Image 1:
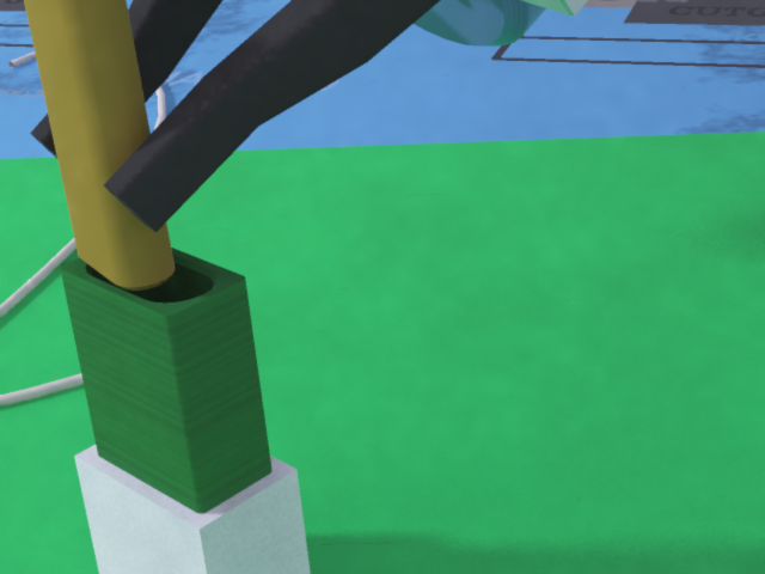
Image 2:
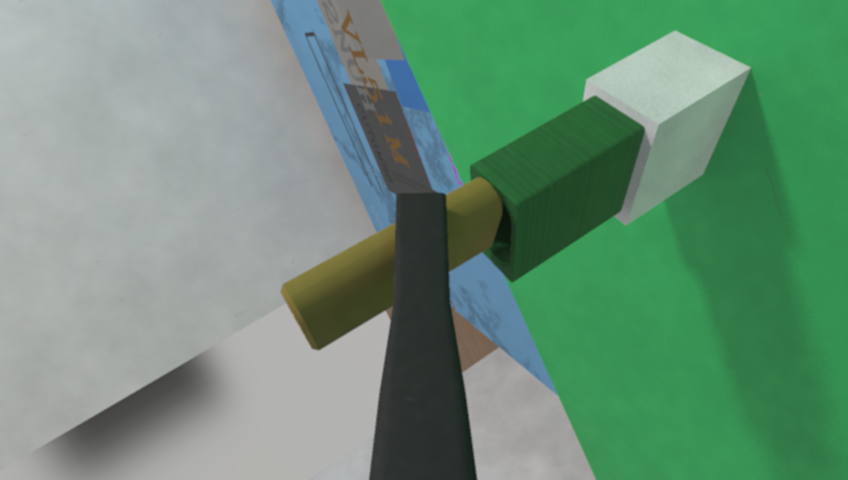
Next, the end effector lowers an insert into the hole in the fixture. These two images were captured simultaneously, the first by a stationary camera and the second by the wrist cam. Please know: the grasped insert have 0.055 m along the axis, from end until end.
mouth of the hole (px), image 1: [150, 272]

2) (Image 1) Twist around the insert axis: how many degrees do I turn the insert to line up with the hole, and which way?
11.9°, counterclockwise

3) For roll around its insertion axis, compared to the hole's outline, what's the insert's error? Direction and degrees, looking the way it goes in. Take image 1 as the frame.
Clockwise 11.9°
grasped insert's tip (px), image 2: [486, 212]
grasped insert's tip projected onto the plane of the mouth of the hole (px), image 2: [488, 211]

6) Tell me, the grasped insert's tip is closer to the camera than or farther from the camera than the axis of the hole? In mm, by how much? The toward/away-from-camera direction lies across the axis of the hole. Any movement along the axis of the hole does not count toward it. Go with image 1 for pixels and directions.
farther, 3.2 mm

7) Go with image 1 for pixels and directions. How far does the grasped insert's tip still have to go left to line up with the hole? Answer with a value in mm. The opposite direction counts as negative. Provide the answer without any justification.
-4.1
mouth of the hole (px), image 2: [492, 227]
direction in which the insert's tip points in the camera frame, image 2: [0.83, -0.47, 0.29]

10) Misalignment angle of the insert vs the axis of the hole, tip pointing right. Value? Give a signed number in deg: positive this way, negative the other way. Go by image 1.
1.0
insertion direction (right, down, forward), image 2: [0.83, -0.49, 0.27]
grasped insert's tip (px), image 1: [126, 266]
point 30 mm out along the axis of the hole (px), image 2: [397, 285]
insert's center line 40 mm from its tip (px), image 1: [85, 57]
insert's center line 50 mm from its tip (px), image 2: [315, 311]

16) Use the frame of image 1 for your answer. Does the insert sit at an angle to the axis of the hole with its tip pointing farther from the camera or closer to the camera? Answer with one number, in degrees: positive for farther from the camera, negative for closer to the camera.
-1.5
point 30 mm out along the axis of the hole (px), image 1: [124, 118]
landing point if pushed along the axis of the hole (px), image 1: [127, 269]

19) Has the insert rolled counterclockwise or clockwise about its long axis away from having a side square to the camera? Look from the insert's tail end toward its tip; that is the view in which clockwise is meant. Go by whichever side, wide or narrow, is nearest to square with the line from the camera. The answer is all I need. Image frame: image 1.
counterclockwise

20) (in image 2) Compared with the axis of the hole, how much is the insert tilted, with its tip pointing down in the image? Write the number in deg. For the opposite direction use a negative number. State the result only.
1.0
